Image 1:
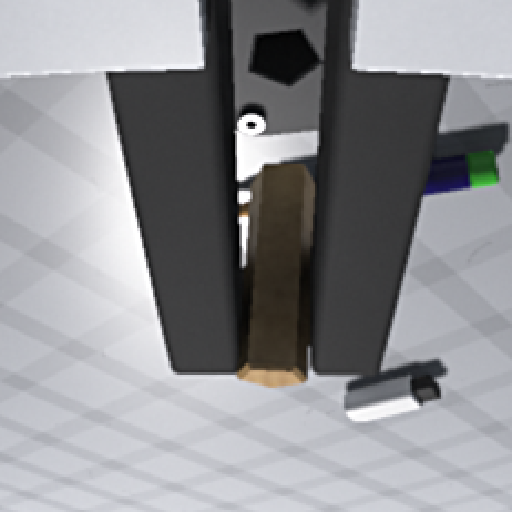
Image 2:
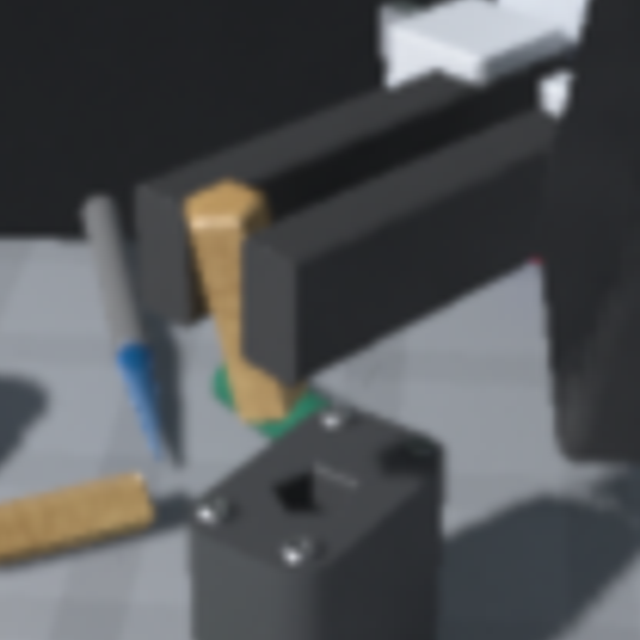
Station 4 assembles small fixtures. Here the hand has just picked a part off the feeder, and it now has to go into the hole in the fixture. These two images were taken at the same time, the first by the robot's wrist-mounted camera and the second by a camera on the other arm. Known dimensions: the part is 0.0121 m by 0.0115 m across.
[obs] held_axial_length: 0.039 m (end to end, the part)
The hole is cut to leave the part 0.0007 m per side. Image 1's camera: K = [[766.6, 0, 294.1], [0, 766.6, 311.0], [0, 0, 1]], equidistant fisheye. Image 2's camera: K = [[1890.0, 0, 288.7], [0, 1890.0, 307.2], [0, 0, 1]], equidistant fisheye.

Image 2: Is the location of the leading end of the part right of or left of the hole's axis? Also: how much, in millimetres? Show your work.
Tip at (269,402), hole at (313,490)
Gap along the axis ≈ 22.5 mm
Pushed straight in, it lands at (270,516)
Its miss has a component of 42.8 px left
Scale that way ≈ 5.96 px/mm
Offset = 42.8 / 5.96 = 7.2 mm
Final answer: 7.2 mm left
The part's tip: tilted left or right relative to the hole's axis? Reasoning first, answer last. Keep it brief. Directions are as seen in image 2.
Tip at (269,402)
30 mm back along its center line: (232,249)
If it were straight, that would be at (266,236)
The difference has a component of 34.2 px left
At about 6.61 px/mm, that's 34.2 / 6.61 = 5.2 mm
Its rear end leans asin(5.2 / 30) = 10° that way, so its tip points right
Final answer: Right
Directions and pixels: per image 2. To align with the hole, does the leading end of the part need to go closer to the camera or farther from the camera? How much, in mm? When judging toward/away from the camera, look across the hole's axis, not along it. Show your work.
Image 2: tip at (269,402), hole at (313,490)
Image 1: tip at (284,176), hole at (283,57)
Let g be the gap along the axis, d the offset away from image 2's camera, and s the offset to the right in image 2
s ≈ -7.2 mm
In image 2 it looks 14.0 mm out along the axis: 0.81 g + 0.58 d + 0.01 s = 14.0
In image 1 it looks 21.9 mm out along the axis: 0.62 g - 0.54 d - 0.56 s = 21.9
Solving: g = 22.5 mm, d = -7.2 mm
Final answer: 7.2 mm farther
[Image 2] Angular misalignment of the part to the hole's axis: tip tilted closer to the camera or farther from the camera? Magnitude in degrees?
5° farther
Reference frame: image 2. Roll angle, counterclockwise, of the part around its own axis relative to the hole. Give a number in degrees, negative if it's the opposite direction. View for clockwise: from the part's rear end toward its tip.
-10
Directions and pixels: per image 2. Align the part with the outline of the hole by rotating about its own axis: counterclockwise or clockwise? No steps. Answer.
Counterclockwise
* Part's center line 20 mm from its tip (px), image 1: (277,275)
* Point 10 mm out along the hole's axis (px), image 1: (283,90)
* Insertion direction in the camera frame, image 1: [-0.01, -0.84, 0.54]
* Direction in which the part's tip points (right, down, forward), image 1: [0.05, -0.93, 0.37]
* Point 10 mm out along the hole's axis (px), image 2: (313,442)
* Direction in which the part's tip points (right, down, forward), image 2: [0.18, 0.80, 0.57]
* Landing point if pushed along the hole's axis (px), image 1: (284,95)
